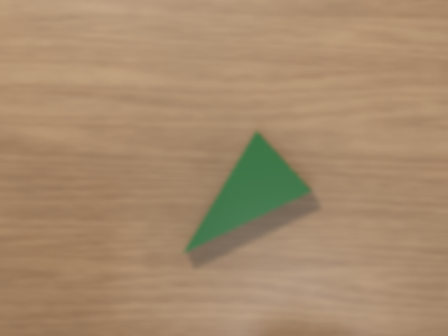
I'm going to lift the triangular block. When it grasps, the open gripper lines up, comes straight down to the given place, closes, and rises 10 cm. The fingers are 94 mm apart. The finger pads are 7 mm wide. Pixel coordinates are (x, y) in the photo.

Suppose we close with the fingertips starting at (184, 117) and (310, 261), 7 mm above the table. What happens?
It's held firmly, and lifts cleanly.
